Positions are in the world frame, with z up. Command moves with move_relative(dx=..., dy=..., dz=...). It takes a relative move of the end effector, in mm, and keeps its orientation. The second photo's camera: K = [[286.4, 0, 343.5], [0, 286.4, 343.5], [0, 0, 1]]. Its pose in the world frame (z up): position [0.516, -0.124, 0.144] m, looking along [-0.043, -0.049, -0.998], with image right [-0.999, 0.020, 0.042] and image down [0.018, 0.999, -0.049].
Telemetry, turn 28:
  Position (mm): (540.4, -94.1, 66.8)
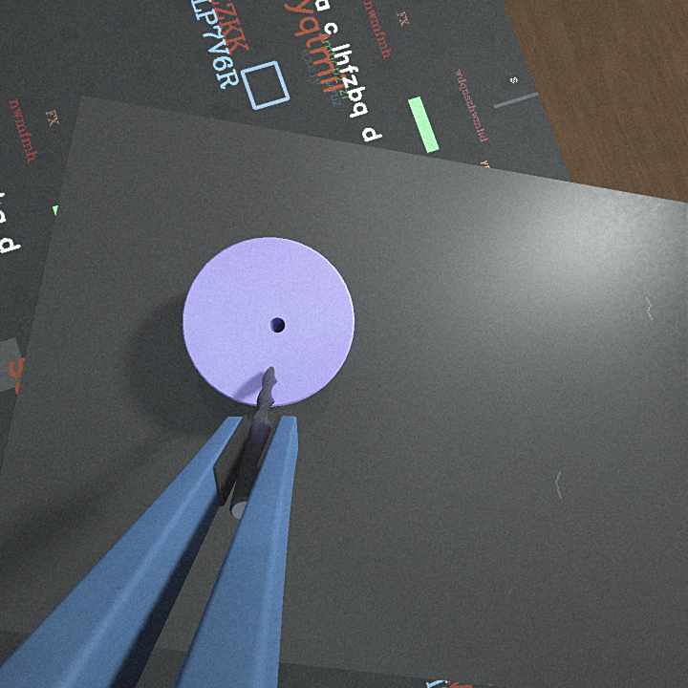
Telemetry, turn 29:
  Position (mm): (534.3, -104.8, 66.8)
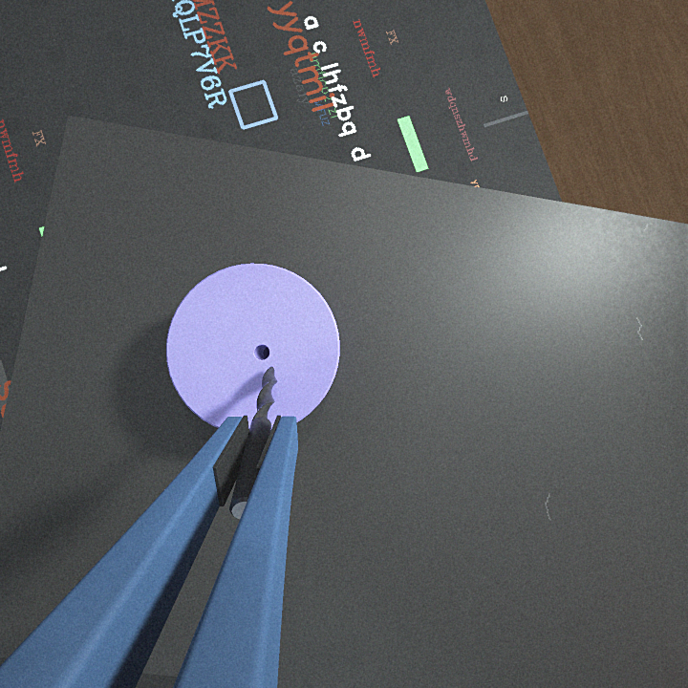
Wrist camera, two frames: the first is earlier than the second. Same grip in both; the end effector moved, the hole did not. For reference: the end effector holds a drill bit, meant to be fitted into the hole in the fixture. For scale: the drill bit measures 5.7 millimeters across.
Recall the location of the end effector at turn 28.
(540.4, -94.1, 66.8)

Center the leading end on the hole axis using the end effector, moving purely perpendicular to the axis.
move_relative(dx=4.2, dy=-8.0, dz=0.0)

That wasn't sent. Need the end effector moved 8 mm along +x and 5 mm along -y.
move_relative(dx=8.0, dy=-5.0, dz=0.0)
